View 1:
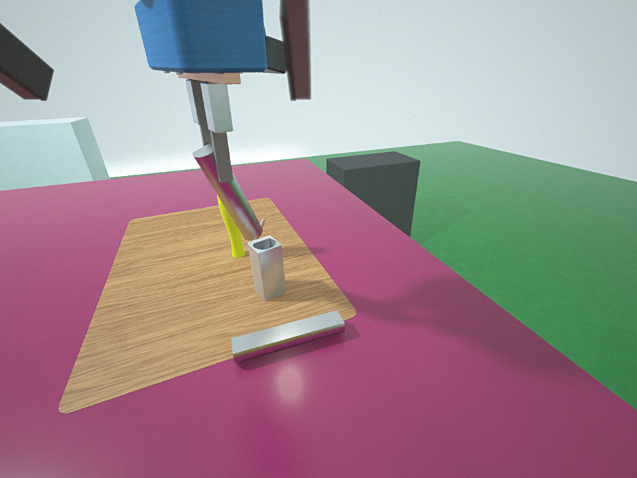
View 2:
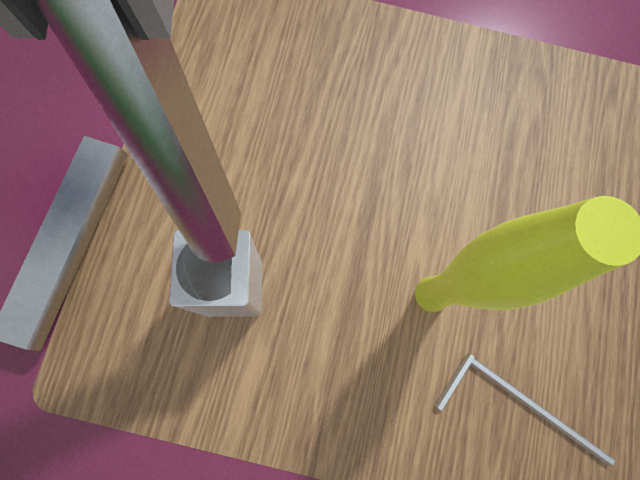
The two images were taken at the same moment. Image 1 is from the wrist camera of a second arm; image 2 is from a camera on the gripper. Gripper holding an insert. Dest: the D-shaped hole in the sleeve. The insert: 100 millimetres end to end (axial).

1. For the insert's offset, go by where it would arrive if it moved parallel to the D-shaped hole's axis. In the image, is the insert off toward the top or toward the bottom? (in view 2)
Top

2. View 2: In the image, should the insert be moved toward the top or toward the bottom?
Bottom

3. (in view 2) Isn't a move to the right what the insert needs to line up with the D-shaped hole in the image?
No

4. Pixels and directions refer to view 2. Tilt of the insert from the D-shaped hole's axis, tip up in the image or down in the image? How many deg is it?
21 degrees down

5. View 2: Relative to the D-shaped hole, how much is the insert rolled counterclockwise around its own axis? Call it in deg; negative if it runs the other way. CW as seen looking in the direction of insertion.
-1

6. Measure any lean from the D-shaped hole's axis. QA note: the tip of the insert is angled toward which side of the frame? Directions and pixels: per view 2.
Right
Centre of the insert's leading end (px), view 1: (253,232)
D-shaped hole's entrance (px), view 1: (264,243)
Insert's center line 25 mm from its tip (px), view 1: (243,215)
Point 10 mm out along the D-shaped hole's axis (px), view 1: (263,235)
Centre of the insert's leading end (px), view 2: (220,234)
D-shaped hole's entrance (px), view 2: (210,266)
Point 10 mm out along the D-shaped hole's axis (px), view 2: (204,261)
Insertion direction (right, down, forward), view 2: [-0.05, 0.23, 0.97]
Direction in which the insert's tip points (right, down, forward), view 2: [0.10, 0.55, 0.83]
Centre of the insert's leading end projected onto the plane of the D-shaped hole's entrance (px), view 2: (226,243)
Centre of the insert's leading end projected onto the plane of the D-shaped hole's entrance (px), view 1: (254,244)
